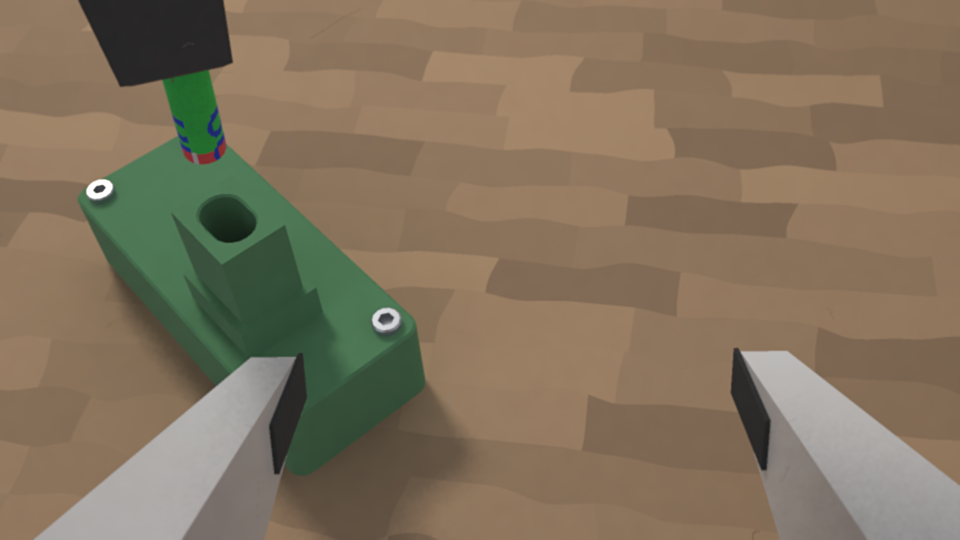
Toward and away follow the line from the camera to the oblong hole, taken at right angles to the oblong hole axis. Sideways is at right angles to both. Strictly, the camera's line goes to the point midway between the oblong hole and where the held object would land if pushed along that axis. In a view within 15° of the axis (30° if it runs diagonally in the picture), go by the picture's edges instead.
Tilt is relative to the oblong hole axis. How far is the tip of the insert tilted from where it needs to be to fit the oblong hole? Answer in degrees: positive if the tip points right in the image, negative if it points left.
-3°
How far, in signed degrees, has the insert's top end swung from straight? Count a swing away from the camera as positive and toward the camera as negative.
-8°
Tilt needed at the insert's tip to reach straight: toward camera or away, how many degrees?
Toward, 8°
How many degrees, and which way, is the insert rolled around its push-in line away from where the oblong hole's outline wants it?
24° clockwise.
